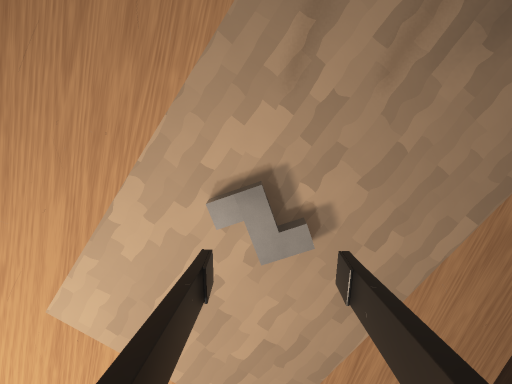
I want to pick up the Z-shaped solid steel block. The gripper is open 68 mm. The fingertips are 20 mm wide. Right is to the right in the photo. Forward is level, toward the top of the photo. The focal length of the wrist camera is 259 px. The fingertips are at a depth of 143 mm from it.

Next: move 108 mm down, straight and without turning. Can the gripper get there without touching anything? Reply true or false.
false

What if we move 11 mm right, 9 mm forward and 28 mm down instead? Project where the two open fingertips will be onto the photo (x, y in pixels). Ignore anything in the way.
(236, 230) and (342, 231)

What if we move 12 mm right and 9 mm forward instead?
(234, 250) and (360, 252)

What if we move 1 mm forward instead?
(213, 264) and (336, 266)

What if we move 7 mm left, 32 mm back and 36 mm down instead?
(214, 279) and (309, 280)

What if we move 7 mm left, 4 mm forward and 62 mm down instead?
(217, 219) and (304, 220)

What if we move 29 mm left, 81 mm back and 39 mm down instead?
(188, 333) and (276, 334)

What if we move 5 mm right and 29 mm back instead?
(223, 310) and (340, 312)

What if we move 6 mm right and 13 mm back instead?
(224, 287) and (345, 288)
